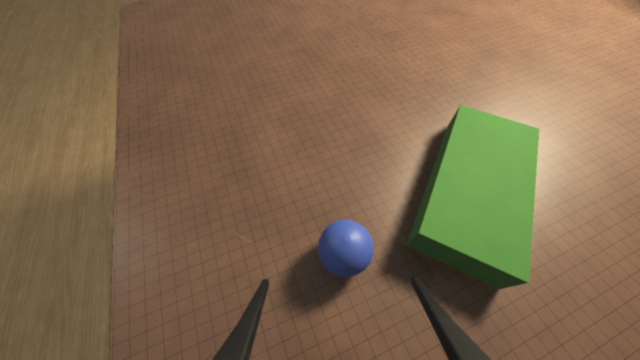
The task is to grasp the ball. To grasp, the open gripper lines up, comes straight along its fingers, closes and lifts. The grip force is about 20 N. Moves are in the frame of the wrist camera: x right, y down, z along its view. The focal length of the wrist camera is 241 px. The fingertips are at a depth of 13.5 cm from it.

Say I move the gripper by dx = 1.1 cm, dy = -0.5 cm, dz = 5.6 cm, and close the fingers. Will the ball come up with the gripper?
Yes

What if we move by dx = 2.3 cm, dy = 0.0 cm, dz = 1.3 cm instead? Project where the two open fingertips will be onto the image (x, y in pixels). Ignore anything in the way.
[311, 273] and [441, 271]

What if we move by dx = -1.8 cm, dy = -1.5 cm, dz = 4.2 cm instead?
[256, 237] and [365, 236]

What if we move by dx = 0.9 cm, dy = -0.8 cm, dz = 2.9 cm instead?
[290, 252] and [407, 251]

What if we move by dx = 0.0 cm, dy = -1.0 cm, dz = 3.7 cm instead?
[279, 246] and [391, 244]

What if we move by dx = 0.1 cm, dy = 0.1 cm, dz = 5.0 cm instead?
[283, 256] and [388, 255]

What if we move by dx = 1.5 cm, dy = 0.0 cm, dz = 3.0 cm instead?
[299, 263] and [416, 261]
